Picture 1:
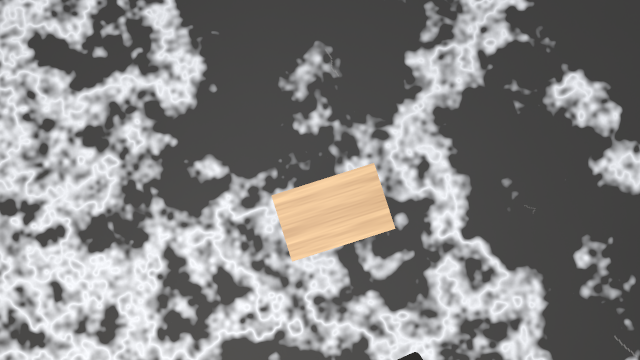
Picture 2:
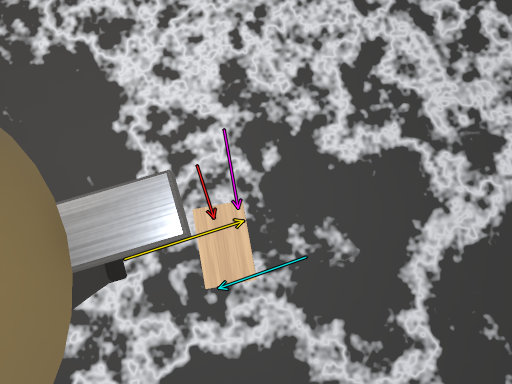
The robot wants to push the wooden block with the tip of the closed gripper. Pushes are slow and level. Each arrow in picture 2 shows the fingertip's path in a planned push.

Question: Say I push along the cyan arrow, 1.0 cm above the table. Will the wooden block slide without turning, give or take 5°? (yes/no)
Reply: no
